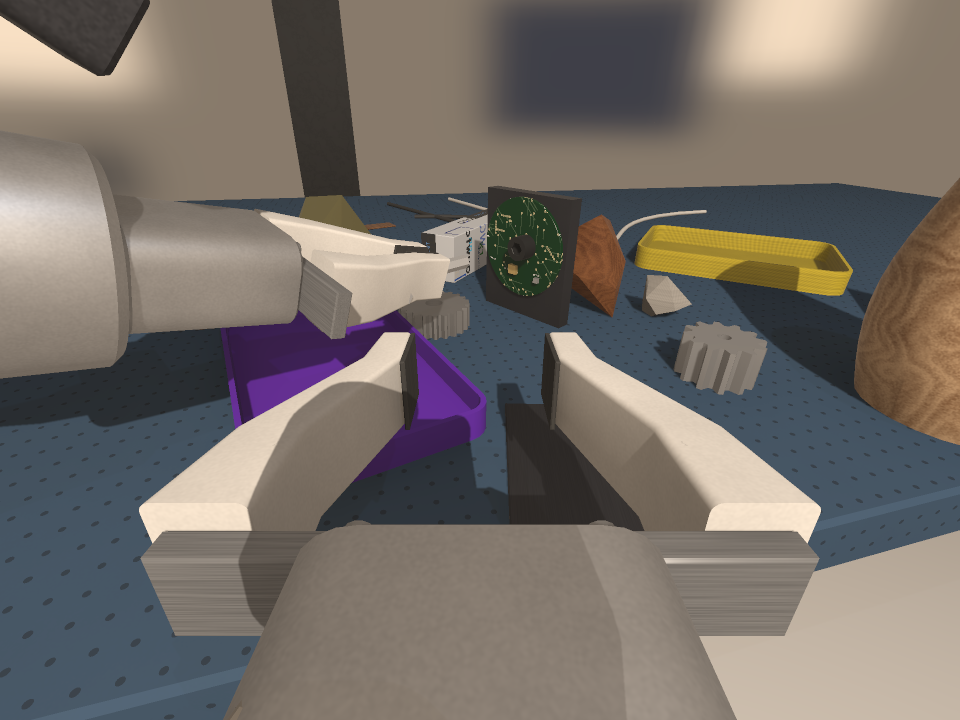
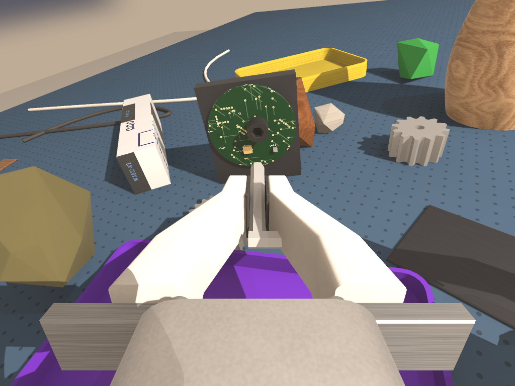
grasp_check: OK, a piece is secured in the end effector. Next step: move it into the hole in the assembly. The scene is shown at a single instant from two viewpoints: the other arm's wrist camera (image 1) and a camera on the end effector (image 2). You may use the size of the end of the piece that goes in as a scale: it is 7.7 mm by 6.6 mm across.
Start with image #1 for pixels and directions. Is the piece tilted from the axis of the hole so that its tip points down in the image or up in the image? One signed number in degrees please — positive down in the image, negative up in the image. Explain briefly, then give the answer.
Tip at (465, 261)
10 mm back along its center line: (452, 264)
If it were straight, that would be at (452, 264)
The difference has a component of 0.0 px up in the image
At about 1.82 px/mm, that's 0.0 / 1.82 = 0.0 mm
Its rear end leans asin(0.0 / 10) = 0° that way
Answer: 0
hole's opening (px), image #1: (516, 249)
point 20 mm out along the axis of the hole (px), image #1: (494, 254)
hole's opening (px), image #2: (257, 132)
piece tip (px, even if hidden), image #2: (257, 166)
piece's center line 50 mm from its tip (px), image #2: (257, 229)
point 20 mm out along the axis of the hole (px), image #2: (257, 147)
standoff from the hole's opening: 43.9 mm
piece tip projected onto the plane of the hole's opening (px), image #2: (257, 131)
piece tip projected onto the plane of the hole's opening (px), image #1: (516, 248)
